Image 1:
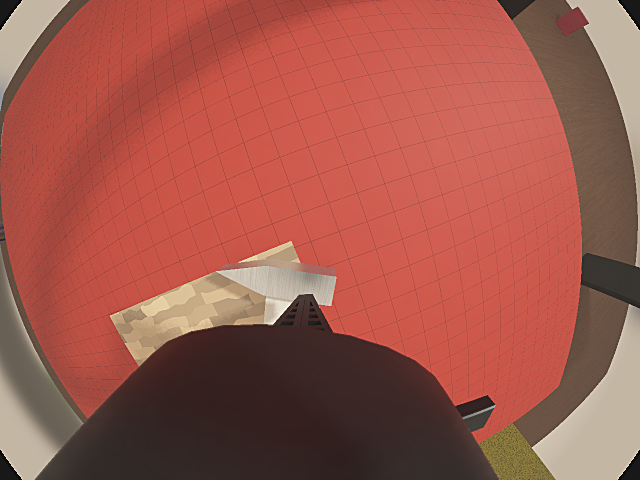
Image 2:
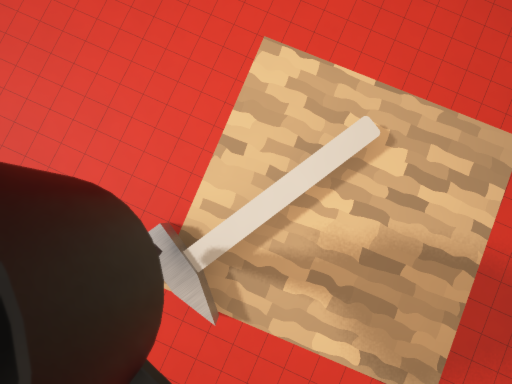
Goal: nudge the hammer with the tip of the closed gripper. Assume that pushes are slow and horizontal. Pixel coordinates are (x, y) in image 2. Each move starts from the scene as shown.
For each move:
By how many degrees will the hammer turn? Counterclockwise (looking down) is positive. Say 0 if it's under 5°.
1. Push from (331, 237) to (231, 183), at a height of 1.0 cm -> 34
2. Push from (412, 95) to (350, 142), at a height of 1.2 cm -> 0
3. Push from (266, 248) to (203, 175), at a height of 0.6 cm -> 54
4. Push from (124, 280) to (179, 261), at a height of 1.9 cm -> 0
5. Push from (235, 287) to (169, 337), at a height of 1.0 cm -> -39
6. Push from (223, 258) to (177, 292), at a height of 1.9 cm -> -31
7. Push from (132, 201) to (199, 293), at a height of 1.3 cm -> 33
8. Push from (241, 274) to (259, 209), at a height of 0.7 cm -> 12
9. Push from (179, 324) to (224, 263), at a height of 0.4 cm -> 45
